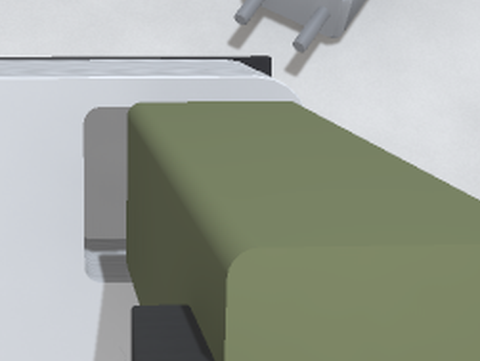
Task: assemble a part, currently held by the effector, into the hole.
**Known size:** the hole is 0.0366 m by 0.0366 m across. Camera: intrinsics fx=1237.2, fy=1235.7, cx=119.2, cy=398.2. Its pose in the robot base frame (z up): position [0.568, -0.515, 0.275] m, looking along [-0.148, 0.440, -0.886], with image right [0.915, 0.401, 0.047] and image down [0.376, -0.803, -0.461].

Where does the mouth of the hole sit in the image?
(171, 196)
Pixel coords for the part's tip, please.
(213, 190)
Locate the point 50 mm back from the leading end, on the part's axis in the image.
(255, 242)
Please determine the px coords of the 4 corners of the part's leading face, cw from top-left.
(126, 102), (303, 100), (295, 274), (126, 276)
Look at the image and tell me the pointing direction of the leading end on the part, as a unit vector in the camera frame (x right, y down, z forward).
[-0.07, -0.33, 0.94]
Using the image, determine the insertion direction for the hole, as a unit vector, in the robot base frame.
[-0.33, 0.65, -0.68]
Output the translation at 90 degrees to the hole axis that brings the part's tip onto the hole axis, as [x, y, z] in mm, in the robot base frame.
[-6.9, -4.7, -1.2]
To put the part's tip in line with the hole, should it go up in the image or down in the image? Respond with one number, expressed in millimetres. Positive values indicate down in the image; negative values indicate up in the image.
1.6
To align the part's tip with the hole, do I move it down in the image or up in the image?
down
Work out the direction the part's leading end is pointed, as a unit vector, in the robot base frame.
[-0.33, 0.65, -0.68]
